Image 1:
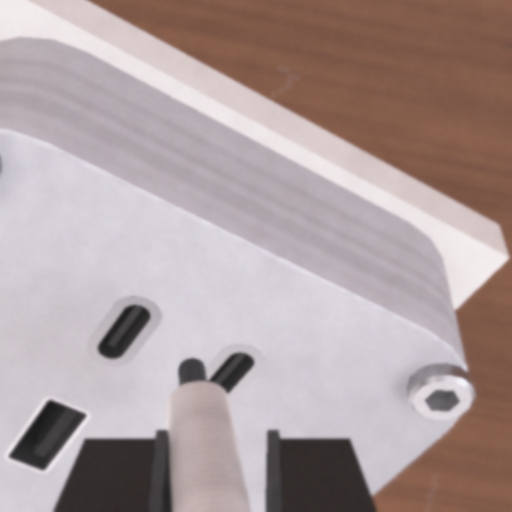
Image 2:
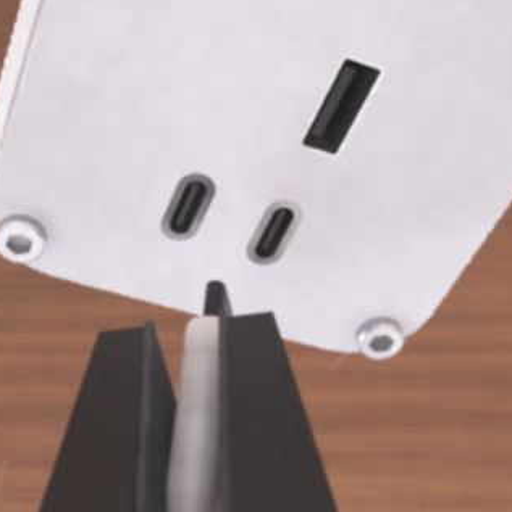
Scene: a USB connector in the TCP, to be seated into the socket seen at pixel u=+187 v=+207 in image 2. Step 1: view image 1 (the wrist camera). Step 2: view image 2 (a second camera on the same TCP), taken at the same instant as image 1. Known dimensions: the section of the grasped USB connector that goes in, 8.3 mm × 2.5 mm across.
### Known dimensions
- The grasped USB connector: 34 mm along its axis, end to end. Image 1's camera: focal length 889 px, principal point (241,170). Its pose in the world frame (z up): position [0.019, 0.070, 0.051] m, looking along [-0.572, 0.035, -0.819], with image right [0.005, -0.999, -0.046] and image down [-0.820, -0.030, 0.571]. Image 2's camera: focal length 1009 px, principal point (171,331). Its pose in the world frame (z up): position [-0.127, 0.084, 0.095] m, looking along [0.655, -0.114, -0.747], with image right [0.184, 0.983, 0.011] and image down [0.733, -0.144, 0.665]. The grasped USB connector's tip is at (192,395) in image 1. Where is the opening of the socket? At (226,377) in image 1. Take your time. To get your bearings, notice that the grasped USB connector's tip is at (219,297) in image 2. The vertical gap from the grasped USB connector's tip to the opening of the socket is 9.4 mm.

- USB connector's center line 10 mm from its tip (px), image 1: (201,467)
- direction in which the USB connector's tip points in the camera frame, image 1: [-0.13, -0.35, 0.93]
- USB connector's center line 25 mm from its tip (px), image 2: (200,477)
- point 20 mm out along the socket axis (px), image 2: (191,307)
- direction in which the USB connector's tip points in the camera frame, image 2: [0.11, -0.84, 0.54]
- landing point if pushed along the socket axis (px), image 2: (216,253)
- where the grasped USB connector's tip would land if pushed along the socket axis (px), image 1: (201,322)
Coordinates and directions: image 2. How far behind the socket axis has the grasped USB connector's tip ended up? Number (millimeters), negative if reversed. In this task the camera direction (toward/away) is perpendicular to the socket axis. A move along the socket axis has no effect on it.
+8
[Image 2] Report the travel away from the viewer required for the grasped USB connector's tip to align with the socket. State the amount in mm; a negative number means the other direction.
-8
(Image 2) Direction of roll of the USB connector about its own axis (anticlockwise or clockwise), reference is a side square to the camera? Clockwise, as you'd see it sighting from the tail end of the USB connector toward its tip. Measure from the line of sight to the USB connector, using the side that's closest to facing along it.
anticlockwise
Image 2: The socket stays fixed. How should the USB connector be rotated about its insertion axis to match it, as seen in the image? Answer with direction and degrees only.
clockwise 31 degrees
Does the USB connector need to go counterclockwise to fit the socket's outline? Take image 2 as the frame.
No
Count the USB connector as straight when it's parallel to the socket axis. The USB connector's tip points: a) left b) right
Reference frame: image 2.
b
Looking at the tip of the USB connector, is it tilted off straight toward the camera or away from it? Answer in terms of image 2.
Toward
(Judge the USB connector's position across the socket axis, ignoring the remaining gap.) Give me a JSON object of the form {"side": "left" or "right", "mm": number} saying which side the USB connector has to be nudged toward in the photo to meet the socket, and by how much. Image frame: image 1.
{"side": "right", "mm": 3}
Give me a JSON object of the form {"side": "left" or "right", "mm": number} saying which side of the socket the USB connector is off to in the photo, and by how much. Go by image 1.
{"side": "left", "mm": 3}
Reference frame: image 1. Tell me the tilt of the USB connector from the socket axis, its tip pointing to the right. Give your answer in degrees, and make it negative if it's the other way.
-9
